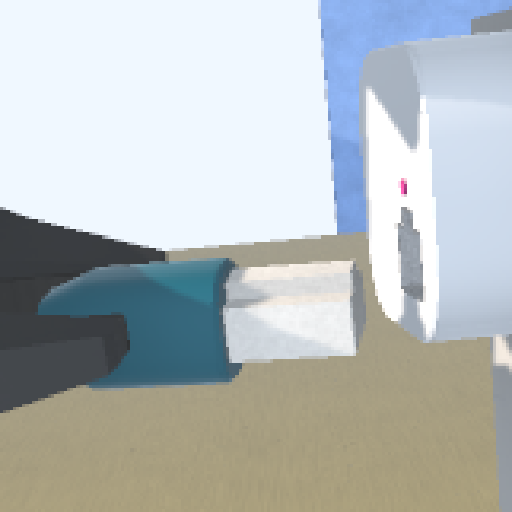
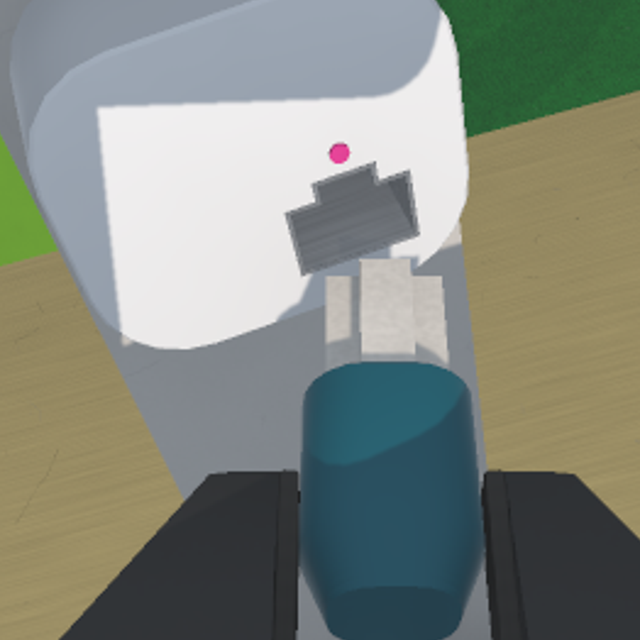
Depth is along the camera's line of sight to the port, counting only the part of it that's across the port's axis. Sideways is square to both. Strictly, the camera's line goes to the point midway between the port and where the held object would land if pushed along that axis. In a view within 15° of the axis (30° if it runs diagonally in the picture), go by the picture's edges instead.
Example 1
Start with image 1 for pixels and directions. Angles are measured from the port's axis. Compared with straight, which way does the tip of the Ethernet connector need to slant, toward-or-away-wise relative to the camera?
Away from the camera
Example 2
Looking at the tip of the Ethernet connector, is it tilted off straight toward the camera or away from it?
Toward
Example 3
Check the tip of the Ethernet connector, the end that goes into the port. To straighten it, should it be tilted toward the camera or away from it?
Away from it
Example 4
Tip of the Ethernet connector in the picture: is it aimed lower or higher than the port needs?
lower
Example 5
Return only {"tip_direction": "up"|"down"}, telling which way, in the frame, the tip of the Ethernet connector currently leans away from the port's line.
{"tip_direction": "down"}
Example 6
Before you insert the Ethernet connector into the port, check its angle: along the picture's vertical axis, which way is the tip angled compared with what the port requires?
Down
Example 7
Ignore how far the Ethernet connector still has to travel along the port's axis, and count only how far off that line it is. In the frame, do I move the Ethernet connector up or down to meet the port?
up
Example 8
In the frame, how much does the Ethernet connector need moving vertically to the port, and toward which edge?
5.1 mm, toward the top edge
